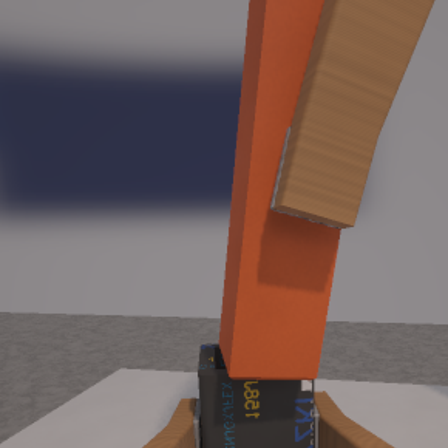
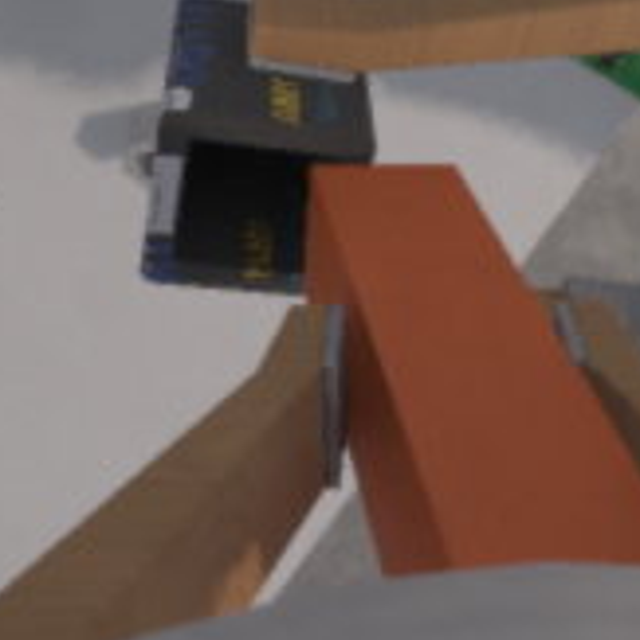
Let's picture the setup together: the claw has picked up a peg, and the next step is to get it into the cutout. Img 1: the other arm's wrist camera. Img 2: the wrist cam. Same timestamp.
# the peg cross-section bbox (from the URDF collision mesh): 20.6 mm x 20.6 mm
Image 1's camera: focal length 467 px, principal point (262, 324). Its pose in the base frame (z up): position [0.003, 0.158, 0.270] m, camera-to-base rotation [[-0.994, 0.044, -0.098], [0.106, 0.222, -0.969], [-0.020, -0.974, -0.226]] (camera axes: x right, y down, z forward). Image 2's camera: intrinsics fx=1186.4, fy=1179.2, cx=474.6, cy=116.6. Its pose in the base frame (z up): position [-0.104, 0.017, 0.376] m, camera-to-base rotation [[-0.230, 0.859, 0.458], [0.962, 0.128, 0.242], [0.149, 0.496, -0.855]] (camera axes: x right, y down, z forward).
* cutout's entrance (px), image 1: (252, 355)
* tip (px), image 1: (264, 363)
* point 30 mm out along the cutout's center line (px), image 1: (248, 249)
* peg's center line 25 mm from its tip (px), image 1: (276, 265)
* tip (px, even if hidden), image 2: (377, 225)
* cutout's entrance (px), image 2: (256, 209)
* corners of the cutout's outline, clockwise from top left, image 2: (189, 137), (344, 156), (318, 276), (171, 261)
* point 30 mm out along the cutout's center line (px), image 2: (254, 348)
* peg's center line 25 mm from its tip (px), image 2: (416, 318)
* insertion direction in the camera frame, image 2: [-0.15, -0.51, 0.85]
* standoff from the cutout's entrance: 2.8 mm
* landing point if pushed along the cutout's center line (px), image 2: (375, 213)
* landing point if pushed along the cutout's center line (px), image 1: (264, 374)

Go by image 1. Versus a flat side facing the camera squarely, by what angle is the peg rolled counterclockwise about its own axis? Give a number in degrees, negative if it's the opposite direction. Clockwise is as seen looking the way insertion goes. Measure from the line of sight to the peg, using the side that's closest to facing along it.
15

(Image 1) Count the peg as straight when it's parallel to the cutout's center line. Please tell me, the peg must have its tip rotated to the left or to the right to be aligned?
To the right.

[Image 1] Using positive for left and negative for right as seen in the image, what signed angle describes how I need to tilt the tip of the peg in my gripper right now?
-8°

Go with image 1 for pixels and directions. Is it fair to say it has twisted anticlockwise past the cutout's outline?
Yes

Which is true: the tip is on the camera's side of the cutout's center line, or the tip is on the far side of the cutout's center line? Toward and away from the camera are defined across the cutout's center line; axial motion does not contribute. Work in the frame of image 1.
camera's side

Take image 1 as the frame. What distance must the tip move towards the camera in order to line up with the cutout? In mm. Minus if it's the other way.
-17.0

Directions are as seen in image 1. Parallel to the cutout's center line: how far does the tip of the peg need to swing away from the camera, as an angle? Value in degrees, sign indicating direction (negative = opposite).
-5

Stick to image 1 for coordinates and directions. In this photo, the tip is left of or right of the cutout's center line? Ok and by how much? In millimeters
3.0 mm right

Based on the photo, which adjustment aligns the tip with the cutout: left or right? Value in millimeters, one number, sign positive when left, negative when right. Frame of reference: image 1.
3.0

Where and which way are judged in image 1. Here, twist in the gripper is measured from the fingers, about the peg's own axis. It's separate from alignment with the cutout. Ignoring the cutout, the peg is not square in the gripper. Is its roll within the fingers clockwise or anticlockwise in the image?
Clockwise
